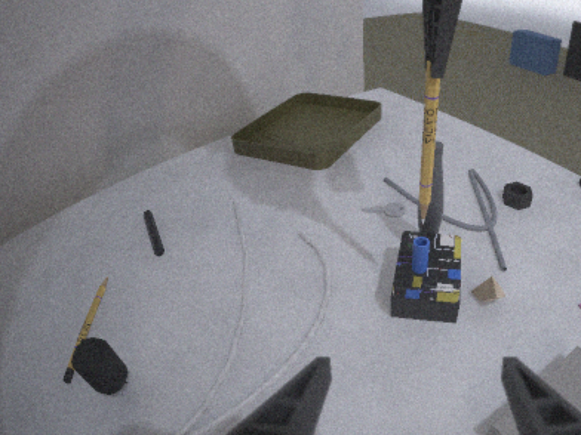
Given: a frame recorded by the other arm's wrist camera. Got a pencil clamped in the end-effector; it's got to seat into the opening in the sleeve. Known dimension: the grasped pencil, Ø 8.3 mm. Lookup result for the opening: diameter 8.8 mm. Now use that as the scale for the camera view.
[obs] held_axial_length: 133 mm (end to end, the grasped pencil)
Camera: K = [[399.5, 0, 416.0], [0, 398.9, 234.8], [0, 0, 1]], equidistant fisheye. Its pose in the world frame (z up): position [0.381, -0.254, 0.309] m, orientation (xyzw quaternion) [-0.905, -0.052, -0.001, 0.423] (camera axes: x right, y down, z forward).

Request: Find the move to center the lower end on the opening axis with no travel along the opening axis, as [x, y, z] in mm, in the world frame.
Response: [-0.1, -0.1, 0.0]
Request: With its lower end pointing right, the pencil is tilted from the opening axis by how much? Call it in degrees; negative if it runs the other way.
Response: 0
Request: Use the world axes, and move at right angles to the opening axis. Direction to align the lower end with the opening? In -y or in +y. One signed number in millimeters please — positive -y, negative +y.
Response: 0.1
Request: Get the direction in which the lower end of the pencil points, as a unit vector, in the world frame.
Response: [0.00, 0.00, -1.00]
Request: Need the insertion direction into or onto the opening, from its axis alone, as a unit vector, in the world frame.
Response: [0.00, 0.00, -1.00]
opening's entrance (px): (421, 241)
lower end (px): (422, 223)
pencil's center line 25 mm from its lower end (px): (424, 195)
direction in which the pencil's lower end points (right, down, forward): [-0.05, 0.76, 0.64]
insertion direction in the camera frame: [-0.05, 0.77, 0.64]
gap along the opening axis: 17.3 mm
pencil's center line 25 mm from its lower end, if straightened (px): (424, 195)
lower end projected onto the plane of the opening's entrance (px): (421, 241)
